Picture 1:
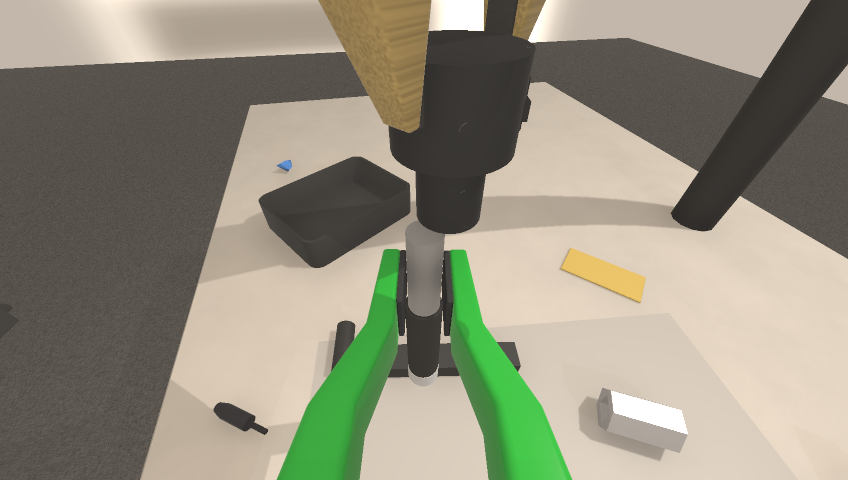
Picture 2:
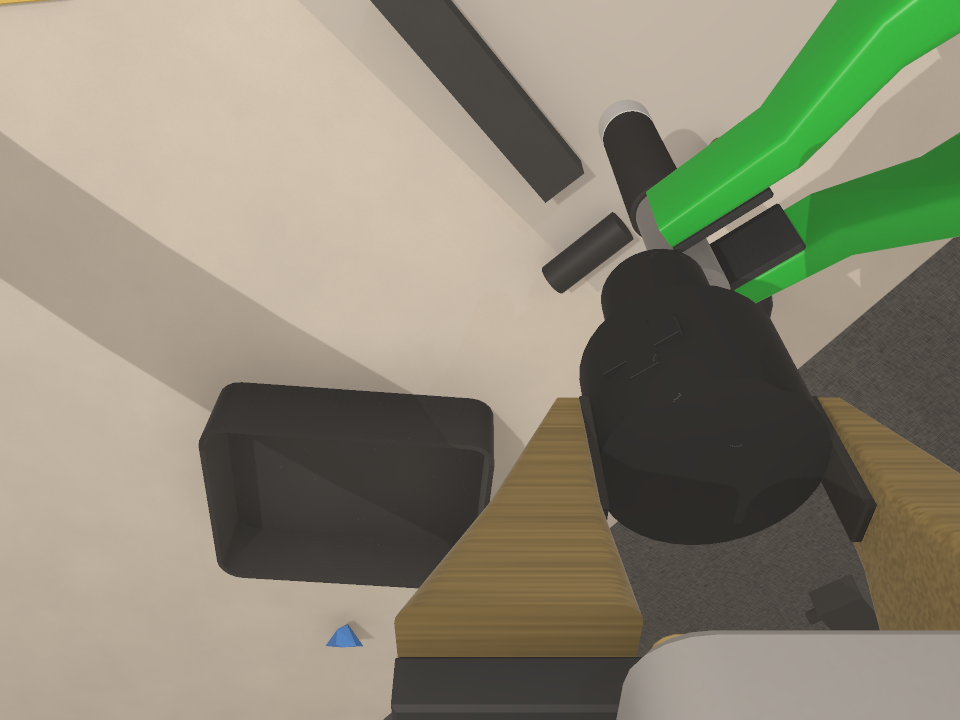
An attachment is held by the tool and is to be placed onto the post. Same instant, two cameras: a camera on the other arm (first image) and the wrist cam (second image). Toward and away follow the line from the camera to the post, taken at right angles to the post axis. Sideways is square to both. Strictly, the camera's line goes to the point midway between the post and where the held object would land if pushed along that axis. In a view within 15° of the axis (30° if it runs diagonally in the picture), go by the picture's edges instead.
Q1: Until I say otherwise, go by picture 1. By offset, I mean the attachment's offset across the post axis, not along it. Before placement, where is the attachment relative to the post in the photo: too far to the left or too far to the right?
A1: It's too far to the right.
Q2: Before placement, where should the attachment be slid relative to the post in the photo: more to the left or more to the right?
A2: It should be slid more to the left.
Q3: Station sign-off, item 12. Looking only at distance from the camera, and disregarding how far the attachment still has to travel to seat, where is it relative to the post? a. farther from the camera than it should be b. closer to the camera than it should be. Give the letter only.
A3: a
